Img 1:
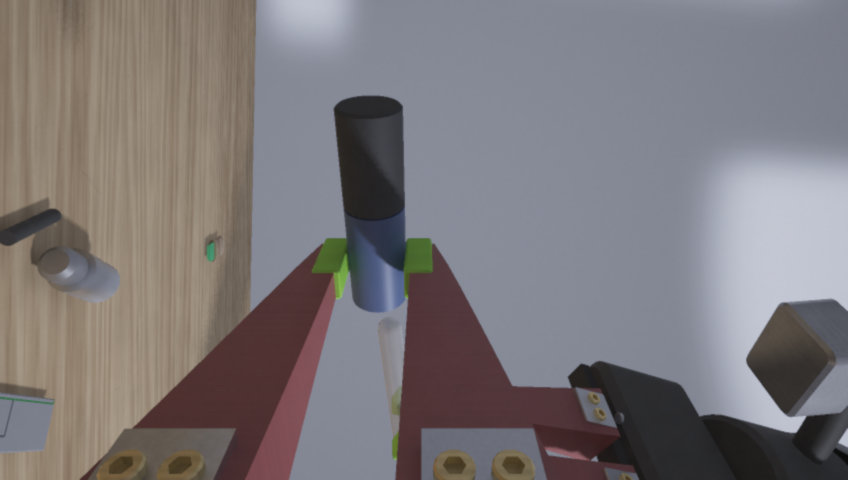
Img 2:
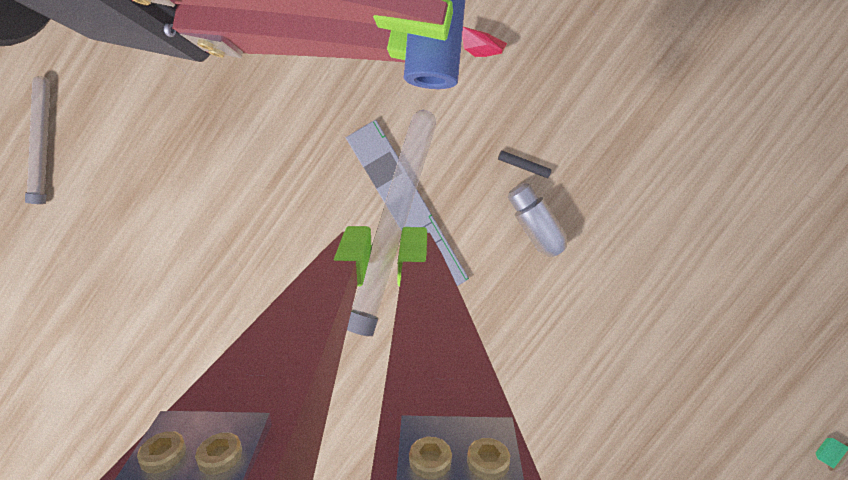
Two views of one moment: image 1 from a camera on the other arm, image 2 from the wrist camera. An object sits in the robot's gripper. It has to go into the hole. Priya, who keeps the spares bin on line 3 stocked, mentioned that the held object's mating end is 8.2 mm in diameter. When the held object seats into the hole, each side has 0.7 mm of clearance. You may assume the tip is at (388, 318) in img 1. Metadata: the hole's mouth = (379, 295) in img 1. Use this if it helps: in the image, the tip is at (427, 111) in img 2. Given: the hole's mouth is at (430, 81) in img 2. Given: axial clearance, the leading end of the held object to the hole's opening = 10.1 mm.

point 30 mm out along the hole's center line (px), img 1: (383, 359)
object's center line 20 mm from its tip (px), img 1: (394, 367)
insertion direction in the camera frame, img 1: [0.00, -0.84, -0.55]
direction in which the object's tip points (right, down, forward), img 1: [-0.09, -0.93, -0.36]
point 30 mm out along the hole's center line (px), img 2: (422, 173)
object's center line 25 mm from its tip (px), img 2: (404, 184)
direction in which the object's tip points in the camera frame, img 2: [0.30, -0.95, 0.05]
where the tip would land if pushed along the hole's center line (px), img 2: (430, 79)
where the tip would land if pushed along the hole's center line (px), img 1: (387, 295)
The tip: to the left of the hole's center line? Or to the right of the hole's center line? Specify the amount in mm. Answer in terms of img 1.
right, 2.4 mm
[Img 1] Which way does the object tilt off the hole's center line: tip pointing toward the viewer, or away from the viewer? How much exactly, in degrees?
away, 12 deg
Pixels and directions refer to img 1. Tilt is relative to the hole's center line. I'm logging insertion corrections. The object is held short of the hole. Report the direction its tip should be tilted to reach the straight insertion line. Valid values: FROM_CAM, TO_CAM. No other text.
TO_CAM
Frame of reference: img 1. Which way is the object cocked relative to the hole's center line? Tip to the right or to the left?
left
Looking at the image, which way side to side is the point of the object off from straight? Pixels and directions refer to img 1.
Left
